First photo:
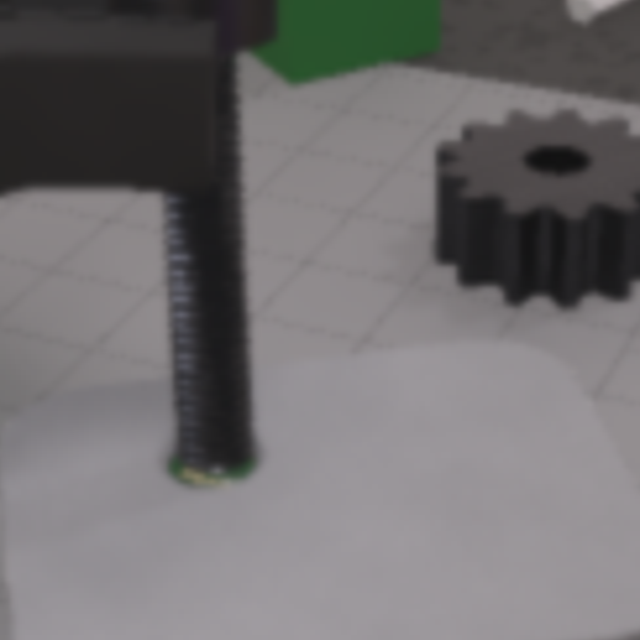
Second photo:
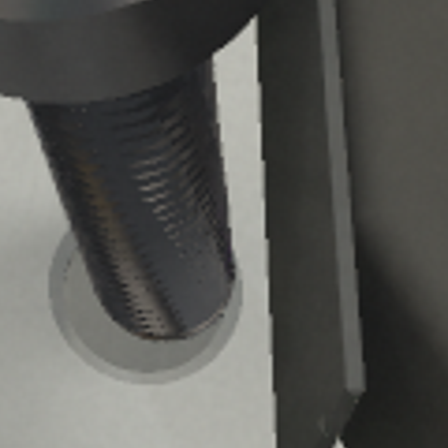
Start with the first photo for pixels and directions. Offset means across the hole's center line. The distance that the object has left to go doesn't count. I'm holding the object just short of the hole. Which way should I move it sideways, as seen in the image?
Left.
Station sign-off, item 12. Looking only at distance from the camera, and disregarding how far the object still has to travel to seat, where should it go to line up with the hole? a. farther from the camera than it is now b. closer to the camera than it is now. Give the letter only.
a
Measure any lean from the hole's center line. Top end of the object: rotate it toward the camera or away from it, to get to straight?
Toward
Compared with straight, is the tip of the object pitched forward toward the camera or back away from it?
The tip is pitched forward toward the camera.
